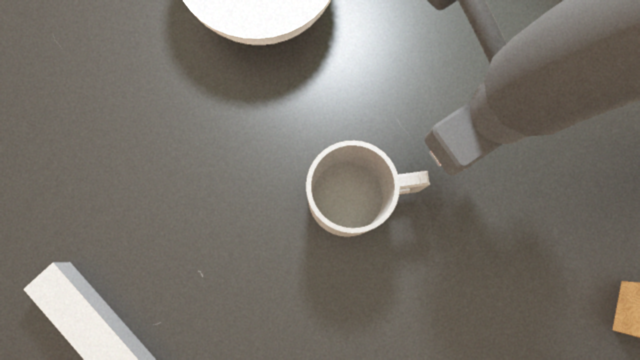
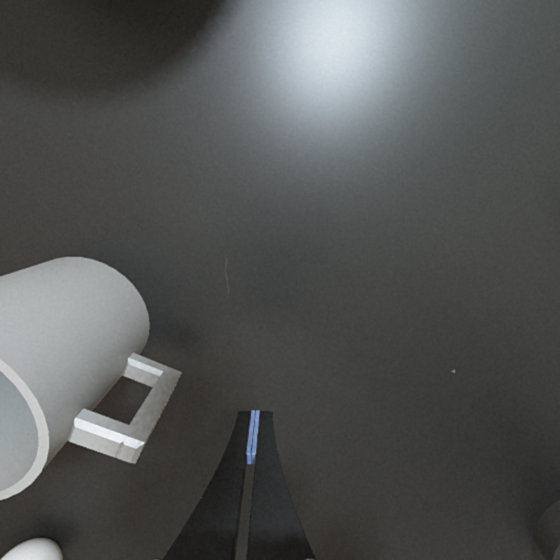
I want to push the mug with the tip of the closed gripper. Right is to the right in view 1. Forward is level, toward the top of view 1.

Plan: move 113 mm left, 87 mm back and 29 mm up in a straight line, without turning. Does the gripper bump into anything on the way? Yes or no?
Yes
